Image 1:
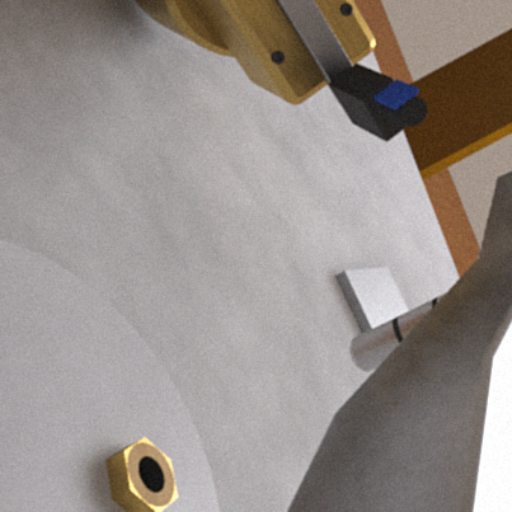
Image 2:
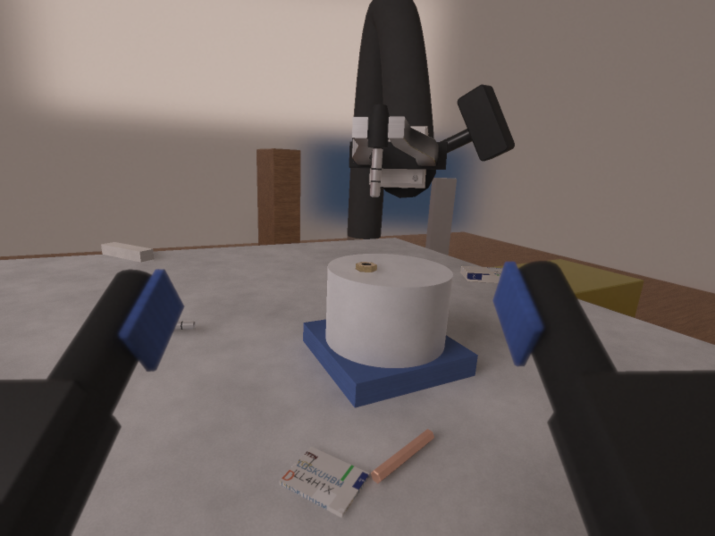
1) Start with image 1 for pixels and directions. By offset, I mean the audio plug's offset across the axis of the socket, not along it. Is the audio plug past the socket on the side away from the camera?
No
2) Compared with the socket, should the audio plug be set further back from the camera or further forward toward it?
Further back
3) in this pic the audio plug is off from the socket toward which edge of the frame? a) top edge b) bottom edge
a
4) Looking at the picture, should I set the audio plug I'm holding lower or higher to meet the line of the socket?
lower
